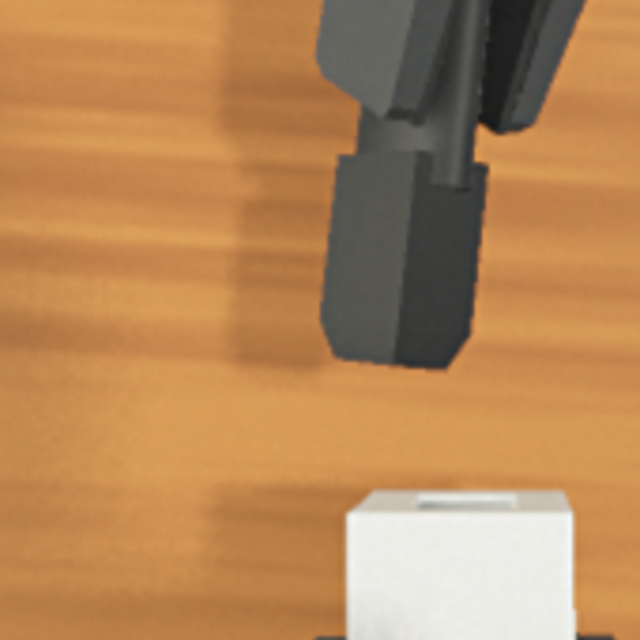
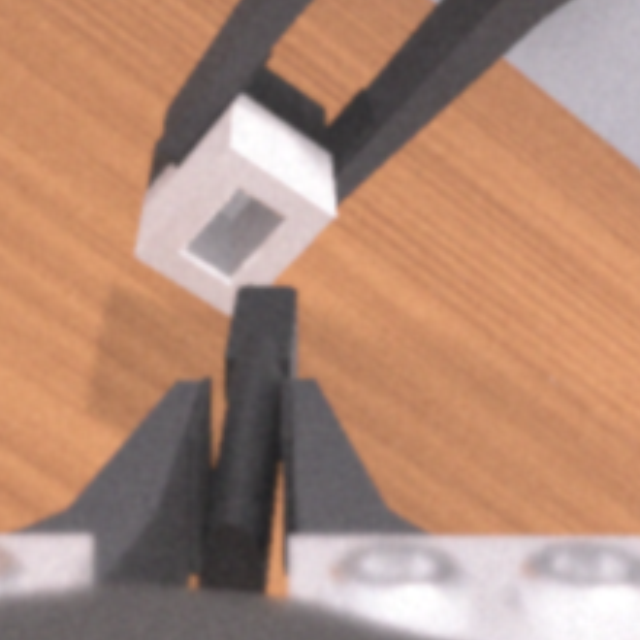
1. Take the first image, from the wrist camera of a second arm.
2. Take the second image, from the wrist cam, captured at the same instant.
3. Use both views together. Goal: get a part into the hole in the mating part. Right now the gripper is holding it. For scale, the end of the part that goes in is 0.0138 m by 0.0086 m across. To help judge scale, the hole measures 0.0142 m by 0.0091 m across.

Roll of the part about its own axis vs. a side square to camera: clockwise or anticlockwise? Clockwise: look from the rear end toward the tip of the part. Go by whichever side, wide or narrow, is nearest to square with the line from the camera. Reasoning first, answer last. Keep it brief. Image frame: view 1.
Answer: Across its tip, its midline runs from [362, 363] to [415, 368]
Square to the camera, that would run from [357, 362] to [421, 368]
So it's rolled about 34° anticlockwise
Answer: anticlockwise
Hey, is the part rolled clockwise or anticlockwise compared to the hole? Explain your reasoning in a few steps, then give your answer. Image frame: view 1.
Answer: Across its tip, its midline runs from [362, 363] to [415, 368]
Matched to the hole, that would run from [357, 362] to [421, 368]
So it's rolled about 39° anticlockwise
Answer: anticlockwise
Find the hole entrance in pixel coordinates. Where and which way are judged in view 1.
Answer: [464, 501]
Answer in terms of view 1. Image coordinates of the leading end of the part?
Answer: [389, 365]
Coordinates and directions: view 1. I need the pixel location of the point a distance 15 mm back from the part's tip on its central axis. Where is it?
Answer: [406, 212]
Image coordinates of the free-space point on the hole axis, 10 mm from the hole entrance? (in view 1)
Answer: [464, 397]
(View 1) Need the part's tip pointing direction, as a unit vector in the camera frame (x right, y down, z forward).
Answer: [-0.10, 0.99, -0.06]
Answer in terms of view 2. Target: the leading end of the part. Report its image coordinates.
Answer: [270, 314]
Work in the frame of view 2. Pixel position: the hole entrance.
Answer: [233, 236]
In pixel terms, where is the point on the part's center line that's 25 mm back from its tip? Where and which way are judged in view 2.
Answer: [254, 426]
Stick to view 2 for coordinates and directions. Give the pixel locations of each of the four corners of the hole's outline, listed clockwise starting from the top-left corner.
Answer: [238, 189], [285, 221], [229, 281], [182, 251]
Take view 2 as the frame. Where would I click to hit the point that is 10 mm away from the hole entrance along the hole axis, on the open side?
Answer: [232, 275]
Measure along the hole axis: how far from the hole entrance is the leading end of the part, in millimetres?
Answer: 13.1 mm
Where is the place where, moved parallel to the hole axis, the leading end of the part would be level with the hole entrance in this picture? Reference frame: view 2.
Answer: [270, 261]
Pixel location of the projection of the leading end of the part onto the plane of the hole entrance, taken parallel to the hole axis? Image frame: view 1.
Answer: [389, 501]
